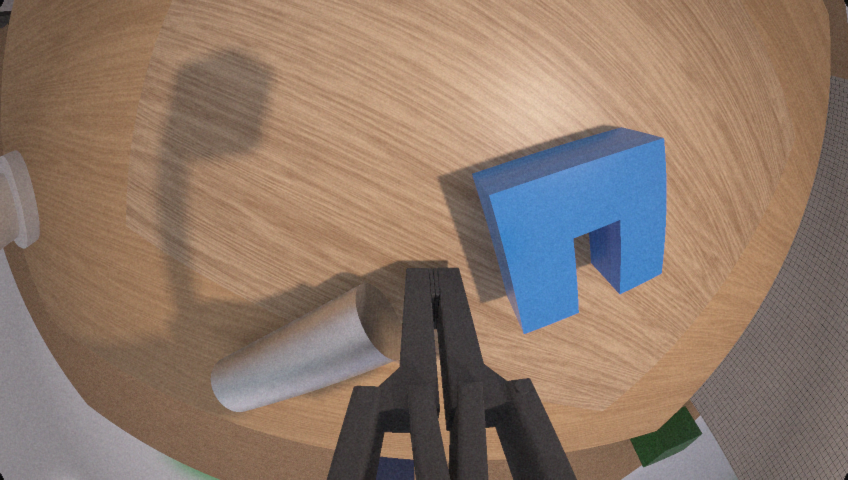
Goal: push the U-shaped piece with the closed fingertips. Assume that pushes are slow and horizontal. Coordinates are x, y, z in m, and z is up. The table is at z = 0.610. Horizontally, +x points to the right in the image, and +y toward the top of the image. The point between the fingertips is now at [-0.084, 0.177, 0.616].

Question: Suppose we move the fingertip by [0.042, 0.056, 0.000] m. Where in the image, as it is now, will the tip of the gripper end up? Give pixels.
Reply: [544, 157]

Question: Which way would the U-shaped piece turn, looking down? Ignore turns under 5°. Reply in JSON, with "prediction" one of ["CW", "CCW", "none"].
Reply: {"prediction": "CW"}

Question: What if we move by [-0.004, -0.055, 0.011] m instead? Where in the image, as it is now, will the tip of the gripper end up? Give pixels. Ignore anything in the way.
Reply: [422, 384]

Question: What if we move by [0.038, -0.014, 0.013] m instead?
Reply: [519, 326]

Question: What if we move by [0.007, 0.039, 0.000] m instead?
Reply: [452, 199]
